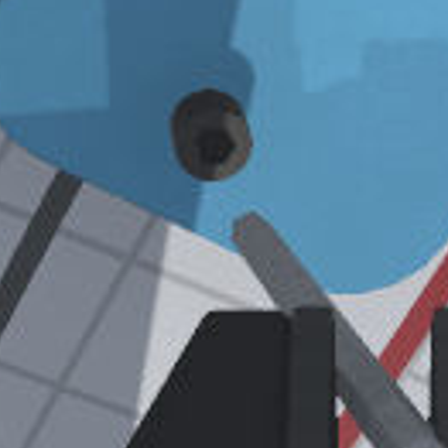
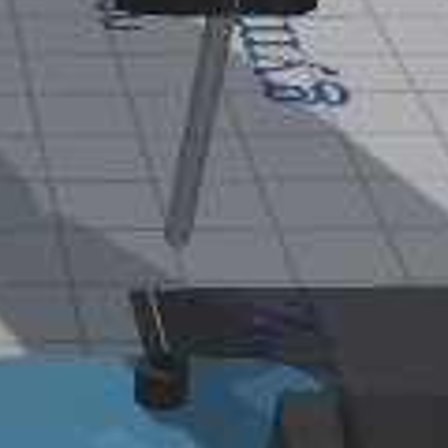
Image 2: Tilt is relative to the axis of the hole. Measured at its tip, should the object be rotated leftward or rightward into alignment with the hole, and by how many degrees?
Rightward, 5.0°
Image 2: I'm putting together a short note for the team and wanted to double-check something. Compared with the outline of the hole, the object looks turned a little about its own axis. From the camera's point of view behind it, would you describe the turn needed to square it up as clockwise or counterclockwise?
Clockwise
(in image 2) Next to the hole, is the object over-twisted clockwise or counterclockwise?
counterclockwise
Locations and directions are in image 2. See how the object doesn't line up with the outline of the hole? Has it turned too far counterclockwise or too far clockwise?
counterclockwise
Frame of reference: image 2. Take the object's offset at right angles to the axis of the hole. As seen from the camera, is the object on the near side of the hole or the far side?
near
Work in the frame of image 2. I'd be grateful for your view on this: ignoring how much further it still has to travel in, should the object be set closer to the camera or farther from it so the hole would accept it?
farther
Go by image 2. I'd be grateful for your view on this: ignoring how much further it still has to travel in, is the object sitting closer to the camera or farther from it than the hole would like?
closer
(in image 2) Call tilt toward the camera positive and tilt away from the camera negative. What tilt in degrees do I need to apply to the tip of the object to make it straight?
+11.4°
